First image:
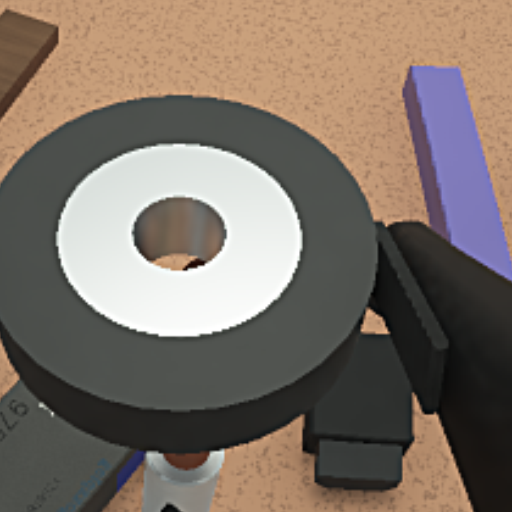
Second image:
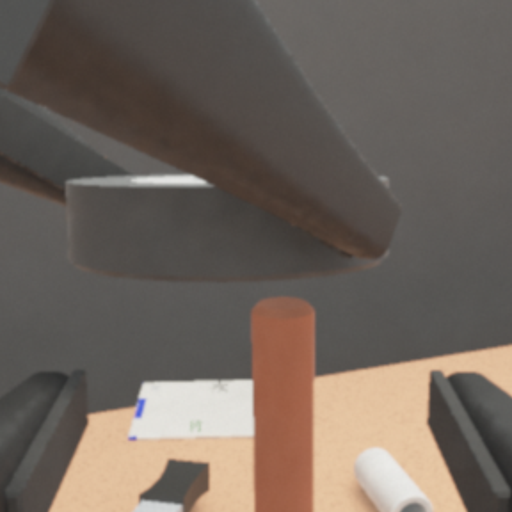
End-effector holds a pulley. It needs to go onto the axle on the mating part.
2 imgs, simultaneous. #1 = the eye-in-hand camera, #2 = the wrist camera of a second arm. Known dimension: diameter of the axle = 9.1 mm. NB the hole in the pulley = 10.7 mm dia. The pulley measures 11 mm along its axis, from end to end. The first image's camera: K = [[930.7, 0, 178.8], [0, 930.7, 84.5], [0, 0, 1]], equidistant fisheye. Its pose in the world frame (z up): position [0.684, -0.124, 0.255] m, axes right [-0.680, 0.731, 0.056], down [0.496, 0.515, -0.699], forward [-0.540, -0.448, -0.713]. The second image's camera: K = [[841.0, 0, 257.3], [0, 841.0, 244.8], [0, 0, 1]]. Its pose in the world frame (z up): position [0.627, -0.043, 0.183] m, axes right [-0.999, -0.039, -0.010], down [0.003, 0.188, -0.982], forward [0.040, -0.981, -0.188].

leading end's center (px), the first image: (179, 289)
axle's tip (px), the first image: (213, 279)
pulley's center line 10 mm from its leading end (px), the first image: (179, 239)
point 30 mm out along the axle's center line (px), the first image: (237, 128)
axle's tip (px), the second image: (282, 303)
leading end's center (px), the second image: (229, 258)
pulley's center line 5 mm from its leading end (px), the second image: (228, 223)
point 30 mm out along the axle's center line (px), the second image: (281, 93)
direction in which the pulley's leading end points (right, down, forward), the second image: [0.01, 0.99, 0.12]
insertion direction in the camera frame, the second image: [0.01, 0.98, 0.19]
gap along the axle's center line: 7 mm
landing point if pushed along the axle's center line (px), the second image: (230, 303)
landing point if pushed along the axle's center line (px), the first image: (176, 316)
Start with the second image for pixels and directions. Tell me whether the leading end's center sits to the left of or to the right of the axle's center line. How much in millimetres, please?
8 mm left
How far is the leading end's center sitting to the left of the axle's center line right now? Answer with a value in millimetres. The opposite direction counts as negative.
8
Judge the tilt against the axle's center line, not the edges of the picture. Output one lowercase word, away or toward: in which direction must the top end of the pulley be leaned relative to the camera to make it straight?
toward
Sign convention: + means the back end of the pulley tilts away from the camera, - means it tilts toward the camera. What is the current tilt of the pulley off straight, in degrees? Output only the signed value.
+4
